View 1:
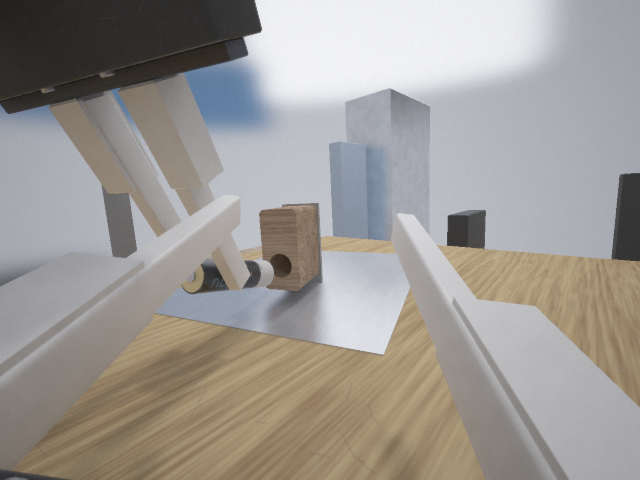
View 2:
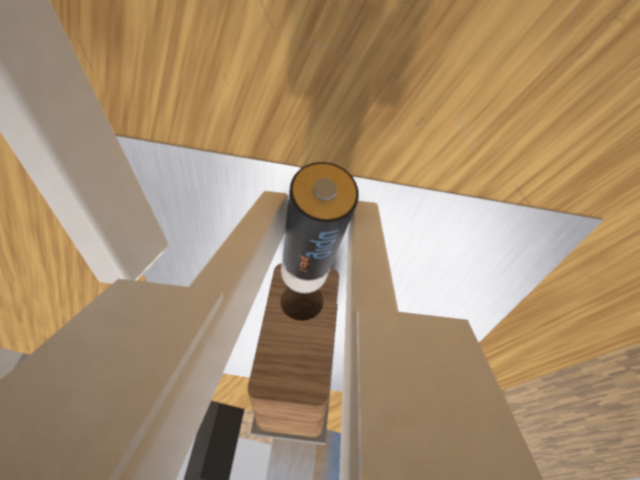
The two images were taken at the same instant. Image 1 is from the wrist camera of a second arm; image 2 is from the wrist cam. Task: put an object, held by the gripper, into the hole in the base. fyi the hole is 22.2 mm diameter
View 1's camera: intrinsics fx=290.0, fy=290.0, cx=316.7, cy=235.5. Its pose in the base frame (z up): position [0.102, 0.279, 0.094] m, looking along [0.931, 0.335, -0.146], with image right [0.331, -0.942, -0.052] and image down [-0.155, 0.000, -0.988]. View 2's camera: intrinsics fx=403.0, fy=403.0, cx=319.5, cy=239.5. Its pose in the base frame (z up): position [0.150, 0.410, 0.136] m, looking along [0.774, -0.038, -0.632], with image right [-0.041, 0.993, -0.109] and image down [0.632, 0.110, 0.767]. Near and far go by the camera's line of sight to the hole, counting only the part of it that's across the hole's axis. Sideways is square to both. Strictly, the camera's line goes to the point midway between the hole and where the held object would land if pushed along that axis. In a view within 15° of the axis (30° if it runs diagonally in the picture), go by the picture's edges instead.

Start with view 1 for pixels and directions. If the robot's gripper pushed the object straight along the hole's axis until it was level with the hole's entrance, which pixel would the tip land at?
(279, 264)
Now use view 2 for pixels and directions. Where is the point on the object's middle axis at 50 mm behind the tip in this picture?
(316, 220)
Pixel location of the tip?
(304, 270)
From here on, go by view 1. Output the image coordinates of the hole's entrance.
(280, 265)
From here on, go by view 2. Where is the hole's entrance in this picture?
(302, 301)
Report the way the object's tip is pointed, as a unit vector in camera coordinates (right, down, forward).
[-0.12, 0.41, 0.90]
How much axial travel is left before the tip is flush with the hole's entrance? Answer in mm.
28.7 mm
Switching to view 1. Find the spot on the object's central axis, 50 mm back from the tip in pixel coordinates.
(217, 275)
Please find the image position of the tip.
(263, 273)
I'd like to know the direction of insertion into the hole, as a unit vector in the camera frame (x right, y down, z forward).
[0.33, -0.15, 0.93]
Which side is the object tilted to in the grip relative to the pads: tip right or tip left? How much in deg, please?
right, 6.3°
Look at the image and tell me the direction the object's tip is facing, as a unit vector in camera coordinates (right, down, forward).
[0.44, 0.09, 0.90]
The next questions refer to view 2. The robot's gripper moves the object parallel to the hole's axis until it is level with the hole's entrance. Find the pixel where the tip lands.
(303, 302)
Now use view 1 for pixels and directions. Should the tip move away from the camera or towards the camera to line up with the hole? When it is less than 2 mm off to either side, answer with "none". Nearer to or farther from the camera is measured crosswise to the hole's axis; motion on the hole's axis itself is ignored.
none
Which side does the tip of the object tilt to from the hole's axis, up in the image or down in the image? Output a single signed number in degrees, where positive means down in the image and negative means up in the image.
15.5
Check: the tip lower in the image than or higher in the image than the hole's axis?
higher
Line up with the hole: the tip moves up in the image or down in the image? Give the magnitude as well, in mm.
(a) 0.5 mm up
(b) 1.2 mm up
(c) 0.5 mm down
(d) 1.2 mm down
d
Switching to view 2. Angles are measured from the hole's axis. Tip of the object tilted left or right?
Left
